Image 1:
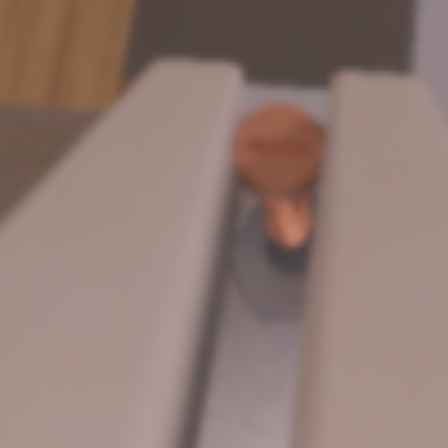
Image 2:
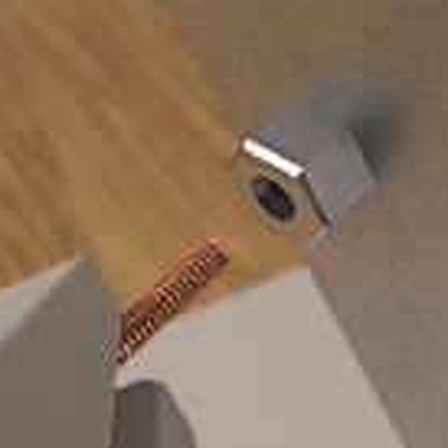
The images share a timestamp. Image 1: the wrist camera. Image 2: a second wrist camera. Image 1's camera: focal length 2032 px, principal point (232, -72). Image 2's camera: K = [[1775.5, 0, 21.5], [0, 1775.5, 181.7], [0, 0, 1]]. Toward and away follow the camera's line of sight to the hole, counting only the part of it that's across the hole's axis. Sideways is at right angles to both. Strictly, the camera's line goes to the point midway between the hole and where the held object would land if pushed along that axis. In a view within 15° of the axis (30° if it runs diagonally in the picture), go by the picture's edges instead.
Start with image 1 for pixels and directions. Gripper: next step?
It's lined up and straight, so guide it straight in.
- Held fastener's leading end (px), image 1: (289, 225)
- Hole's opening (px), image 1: (293, 246)
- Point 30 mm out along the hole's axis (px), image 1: (278, 143)
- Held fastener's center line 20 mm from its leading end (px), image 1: (280, 155)
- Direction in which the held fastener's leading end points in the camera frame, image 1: [0.06, 0.35, 0.94]
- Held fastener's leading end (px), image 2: (217, 251)
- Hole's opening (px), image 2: (273, 199)
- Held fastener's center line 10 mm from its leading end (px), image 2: (128, 333)
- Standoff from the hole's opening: 6.5 mm
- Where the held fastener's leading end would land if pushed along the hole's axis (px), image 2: (272, 200)
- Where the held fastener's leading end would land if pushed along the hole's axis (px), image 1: (292, 244)
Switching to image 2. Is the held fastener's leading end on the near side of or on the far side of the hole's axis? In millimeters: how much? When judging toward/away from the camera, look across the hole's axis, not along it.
Far side, 0.2 mm
